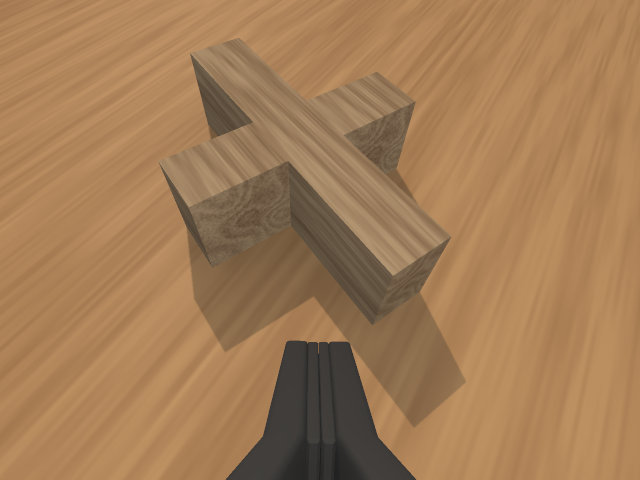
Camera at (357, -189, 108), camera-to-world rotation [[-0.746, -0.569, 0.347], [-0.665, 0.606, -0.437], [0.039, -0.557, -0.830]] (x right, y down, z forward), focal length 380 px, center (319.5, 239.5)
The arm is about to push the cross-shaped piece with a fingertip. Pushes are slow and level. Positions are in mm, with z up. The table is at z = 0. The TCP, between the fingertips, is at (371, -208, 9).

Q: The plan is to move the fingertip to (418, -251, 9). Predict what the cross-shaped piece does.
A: It slides along with almost no turn.

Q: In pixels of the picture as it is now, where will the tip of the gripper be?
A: (296, 190)

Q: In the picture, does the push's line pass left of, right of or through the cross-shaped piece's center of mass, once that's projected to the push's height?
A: Through it

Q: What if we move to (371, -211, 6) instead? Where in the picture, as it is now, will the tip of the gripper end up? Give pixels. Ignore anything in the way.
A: (323, 377)

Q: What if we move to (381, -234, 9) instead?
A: (348, 290)

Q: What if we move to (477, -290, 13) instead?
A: (259, 64)
